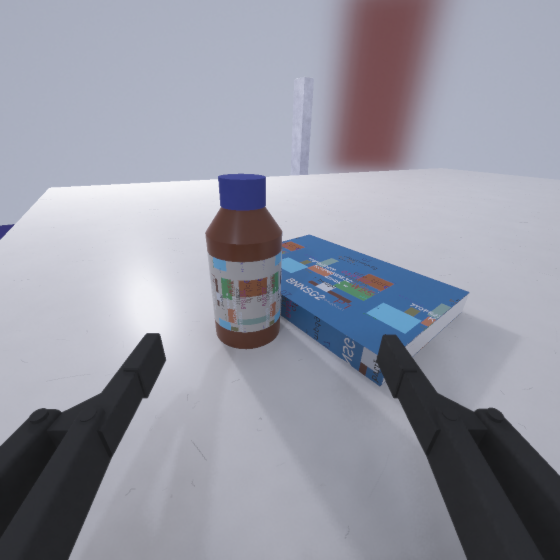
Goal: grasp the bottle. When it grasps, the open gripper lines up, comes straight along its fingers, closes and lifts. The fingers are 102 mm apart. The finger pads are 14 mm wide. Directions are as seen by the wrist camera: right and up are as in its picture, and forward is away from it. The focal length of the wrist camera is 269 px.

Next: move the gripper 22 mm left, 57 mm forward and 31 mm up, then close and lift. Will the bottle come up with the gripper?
Yes
